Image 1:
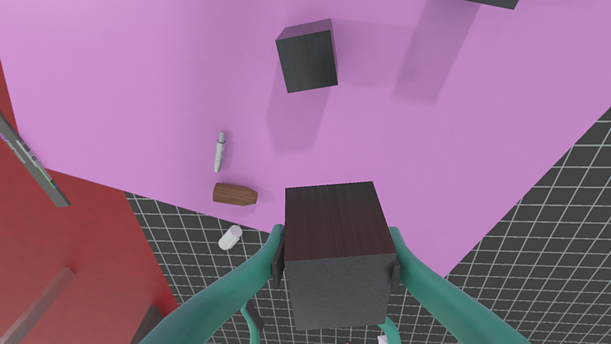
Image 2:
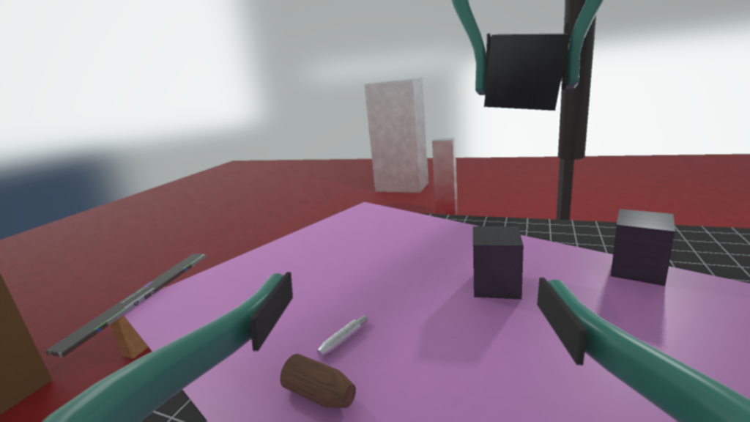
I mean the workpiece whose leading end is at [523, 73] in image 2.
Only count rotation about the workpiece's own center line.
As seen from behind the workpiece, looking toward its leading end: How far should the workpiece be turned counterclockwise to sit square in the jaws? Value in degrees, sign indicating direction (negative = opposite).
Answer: -7
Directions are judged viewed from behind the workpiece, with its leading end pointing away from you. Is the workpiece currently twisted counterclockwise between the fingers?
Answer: yes
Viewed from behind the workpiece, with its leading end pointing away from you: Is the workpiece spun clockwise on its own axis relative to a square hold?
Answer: no
